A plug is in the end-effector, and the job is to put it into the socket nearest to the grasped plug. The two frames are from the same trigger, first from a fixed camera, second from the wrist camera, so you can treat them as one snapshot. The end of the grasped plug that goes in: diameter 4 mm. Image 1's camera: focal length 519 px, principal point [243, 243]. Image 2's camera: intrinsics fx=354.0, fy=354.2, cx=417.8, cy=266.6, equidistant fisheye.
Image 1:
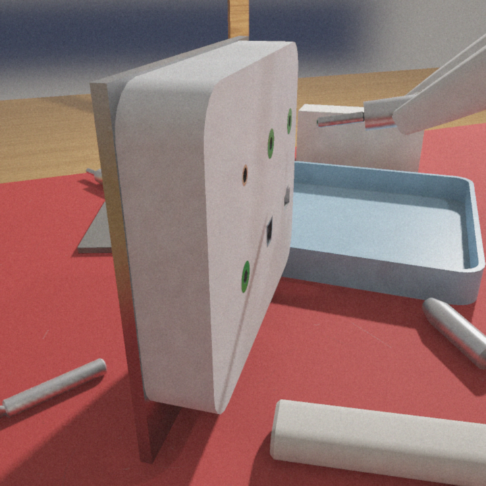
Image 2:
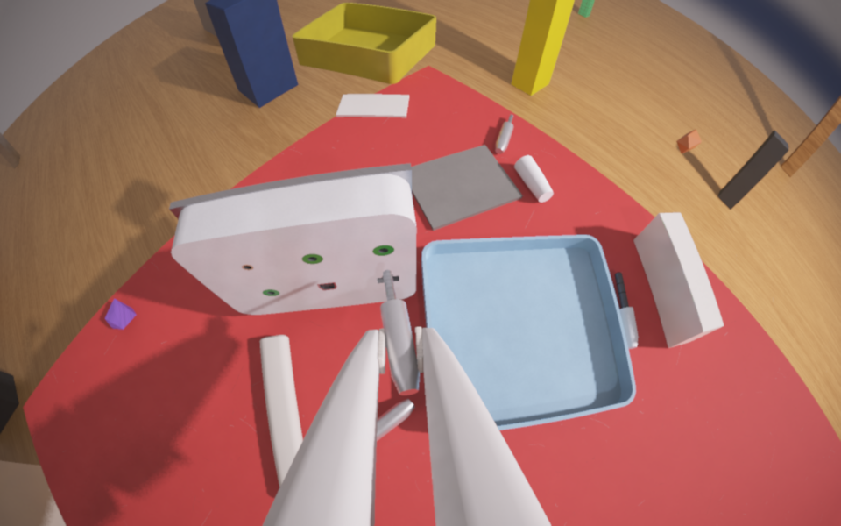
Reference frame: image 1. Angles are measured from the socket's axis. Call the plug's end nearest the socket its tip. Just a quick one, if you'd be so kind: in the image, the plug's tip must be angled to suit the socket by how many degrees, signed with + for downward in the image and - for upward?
-11°

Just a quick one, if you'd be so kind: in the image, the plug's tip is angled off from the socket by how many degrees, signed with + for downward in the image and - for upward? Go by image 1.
+11°
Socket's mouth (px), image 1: [289, 121]
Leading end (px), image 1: [316, 122]
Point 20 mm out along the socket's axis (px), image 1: [341, 124]
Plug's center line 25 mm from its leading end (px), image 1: [383, 113]
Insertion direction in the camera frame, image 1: [-0.96, -0.11, 0.24]
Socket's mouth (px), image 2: [383, 250]
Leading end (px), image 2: [386, 271]
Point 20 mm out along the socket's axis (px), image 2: [387, 290]
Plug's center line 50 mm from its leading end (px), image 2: [406, 378]
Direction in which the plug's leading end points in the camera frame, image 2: [-0.19, -0.79, 0.58]
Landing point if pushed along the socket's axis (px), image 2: [384, 250]
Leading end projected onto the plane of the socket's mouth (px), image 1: [289, 121]

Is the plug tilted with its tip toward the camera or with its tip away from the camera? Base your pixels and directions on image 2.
It's tilted 10° with its tip away from the camera.

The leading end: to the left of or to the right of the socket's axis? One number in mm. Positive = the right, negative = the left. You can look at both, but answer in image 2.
1

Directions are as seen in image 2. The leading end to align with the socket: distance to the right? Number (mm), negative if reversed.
-1

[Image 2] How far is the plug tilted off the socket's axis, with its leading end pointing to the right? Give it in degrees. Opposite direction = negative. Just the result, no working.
-3

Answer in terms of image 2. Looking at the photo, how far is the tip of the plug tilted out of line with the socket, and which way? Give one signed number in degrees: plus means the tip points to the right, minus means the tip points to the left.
-3°
